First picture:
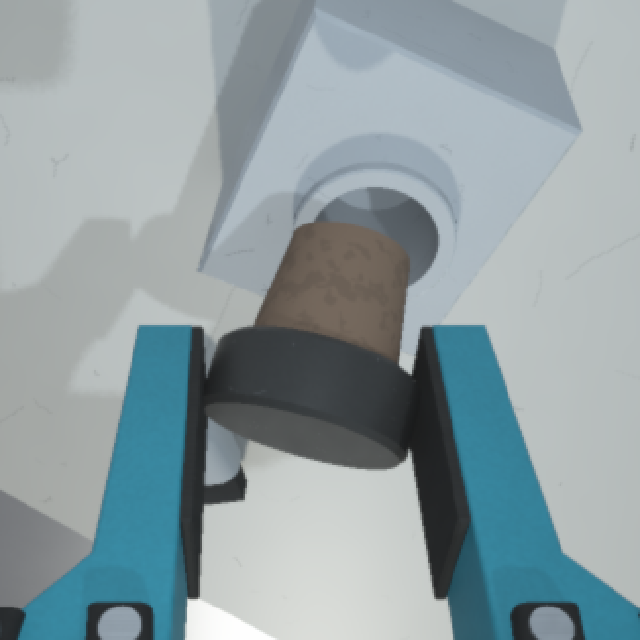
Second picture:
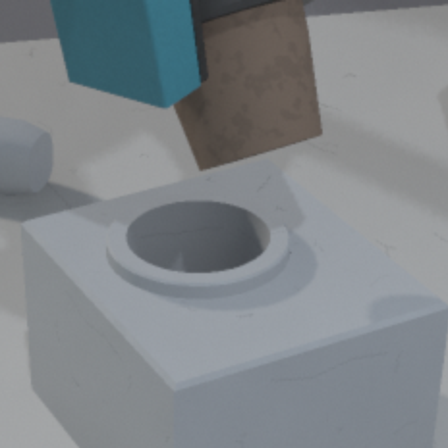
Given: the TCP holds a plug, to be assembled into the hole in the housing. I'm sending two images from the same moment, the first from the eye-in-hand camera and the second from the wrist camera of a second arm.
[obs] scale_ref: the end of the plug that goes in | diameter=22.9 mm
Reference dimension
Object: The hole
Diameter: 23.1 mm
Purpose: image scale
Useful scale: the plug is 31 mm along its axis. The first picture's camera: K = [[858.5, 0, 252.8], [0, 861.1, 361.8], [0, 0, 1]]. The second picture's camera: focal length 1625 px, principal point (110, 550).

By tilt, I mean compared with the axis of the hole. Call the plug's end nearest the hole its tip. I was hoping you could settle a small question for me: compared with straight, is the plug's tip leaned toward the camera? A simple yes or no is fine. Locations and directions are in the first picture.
Yes
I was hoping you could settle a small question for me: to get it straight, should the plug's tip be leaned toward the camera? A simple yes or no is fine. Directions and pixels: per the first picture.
No
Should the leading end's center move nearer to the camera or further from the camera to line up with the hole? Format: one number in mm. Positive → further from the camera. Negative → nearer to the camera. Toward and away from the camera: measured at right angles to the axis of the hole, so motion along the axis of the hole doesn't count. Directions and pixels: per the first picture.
9.0
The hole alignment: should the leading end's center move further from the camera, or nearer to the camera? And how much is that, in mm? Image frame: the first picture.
9.0 mm further
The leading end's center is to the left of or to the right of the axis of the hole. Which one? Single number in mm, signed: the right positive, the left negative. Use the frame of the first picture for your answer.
-3.7
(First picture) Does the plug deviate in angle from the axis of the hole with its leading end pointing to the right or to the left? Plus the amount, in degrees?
11.4° right
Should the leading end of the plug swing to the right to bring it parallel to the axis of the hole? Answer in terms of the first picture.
No
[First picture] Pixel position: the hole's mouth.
(373, 244)
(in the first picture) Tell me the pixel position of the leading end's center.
(350, 251)
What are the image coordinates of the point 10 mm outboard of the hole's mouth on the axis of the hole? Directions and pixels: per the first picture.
(372, 277)
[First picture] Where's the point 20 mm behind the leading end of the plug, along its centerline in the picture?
(319, 368)
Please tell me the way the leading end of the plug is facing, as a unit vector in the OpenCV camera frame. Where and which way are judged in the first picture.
[0.27, -0.92, 0.27]
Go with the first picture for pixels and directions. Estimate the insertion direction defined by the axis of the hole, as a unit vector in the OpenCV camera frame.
[0.12, -0.66, 0.74]
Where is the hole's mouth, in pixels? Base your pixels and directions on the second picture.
(198, 235)
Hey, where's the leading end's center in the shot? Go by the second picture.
(260, 153)
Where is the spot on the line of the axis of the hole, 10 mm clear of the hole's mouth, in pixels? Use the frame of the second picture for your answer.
(198, 179)
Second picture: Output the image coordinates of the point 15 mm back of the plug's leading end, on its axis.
(234, 54)
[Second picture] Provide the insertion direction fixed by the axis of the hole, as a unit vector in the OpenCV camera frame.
[0.02, 0.76, 0.65]
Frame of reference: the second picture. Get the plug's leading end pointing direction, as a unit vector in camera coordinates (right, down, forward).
[0.28, 0.94, 0.19]
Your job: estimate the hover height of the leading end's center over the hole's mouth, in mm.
15.7
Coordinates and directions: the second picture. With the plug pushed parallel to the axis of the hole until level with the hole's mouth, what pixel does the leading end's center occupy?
(257, 243)
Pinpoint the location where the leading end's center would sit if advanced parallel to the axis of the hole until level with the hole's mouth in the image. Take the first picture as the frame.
(353, 199)
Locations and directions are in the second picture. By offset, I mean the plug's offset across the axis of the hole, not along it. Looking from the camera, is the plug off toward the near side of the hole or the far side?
Near side
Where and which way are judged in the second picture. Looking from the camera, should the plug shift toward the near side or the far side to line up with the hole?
Far side
